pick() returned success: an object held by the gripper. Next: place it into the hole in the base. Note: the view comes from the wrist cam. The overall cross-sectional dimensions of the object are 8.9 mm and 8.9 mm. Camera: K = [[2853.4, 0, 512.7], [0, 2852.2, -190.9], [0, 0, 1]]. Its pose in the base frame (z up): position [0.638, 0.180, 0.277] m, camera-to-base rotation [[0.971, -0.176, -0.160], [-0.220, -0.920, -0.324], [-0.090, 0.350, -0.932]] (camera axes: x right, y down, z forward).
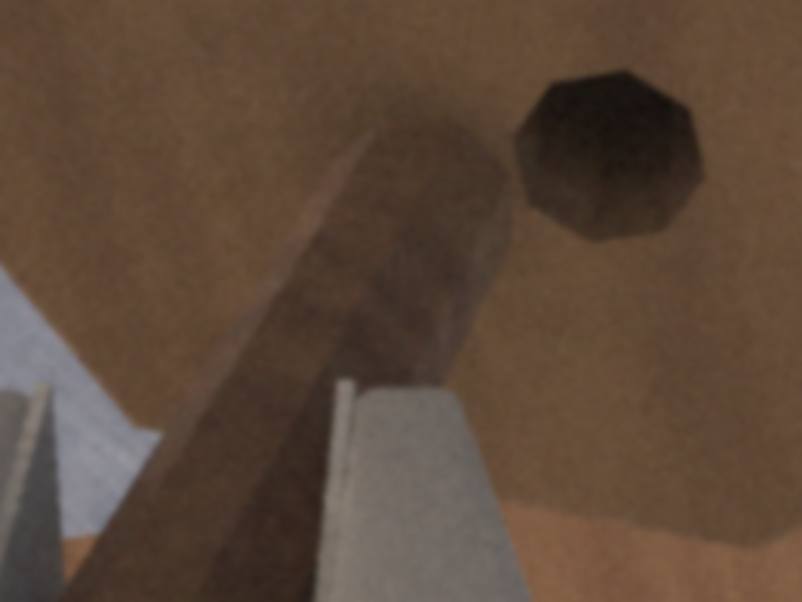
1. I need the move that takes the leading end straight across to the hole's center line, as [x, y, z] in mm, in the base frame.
[9.2, 0.0, 0.0]

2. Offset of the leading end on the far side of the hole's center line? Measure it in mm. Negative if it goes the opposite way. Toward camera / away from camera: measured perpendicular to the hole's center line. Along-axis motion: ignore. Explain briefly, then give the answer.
Leading end at (428, 192), hole at (608, 157)
Gap along the axis ≈ 0.7 mm
Pushed straight in, it lands at (429, 186)
Its miss has a component of 62.0 px away from the camera
Scale that way ≈ 17.67 px/mm
Offset = 62.0 / 17.67 = 3.5 mm
Answer: 3.5

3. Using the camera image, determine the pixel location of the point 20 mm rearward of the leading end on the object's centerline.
(311, 403)

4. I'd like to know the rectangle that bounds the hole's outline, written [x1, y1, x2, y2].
[513, 71, 703, 241]

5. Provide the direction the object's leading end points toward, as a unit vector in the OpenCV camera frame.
[0.23, -0.34, 0.91]

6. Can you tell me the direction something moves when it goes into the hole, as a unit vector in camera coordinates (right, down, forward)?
[0.09, -0.35, 0.93]
